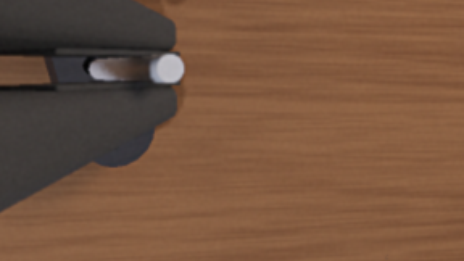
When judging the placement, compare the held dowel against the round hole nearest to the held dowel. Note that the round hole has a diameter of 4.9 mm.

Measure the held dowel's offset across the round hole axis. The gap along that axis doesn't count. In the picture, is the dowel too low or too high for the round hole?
It's too low in the picture.

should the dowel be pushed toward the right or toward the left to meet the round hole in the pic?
toward the right

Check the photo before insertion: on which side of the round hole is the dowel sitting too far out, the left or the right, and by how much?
The left, 1.8 mm

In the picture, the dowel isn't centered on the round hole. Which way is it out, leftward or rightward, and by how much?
Leftward, 1.8 mm
